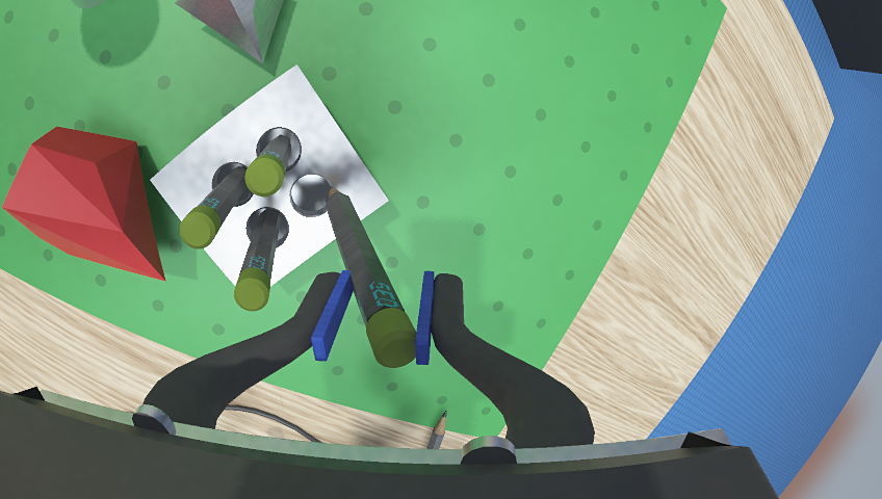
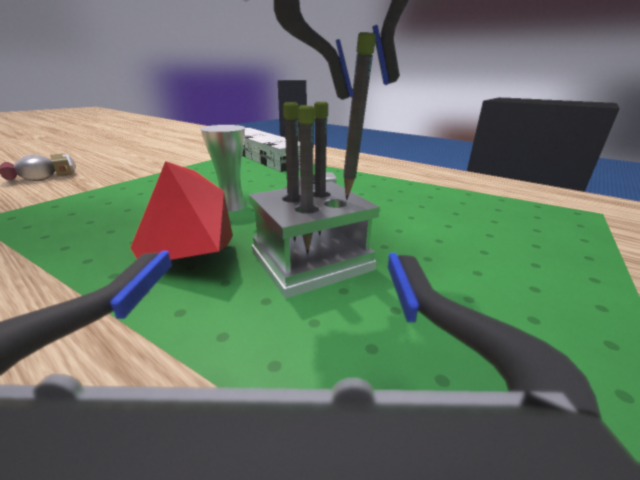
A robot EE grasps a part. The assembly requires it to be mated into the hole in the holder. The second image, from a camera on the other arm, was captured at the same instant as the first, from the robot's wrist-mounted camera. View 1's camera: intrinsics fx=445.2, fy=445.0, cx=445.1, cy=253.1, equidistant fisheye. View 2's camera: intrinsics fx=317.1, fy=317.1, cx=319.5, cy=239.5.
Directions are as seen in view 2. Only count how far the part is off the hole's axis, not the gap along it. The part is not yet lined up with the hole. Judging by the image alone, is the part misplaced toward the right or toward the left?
Toward the right
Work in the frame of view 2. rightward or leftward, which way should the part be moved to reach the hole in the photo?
leftward
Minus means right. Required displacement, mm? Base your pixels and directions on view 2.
6.9 mm
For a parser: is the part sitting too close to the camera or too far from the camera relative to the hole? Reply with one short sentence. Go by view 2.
It is too far from the camera.
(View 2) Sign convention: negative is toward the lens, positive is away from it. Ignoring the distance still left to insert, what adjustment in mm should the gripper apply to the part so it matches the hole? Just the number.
-2.5
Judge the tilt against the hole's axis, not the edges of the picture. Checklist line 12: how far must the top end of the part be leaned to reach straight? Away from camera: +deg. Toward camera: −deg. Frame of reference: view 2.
8°
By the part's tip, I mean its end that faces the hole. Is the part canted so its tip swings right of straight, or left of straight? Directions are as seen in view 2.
Left
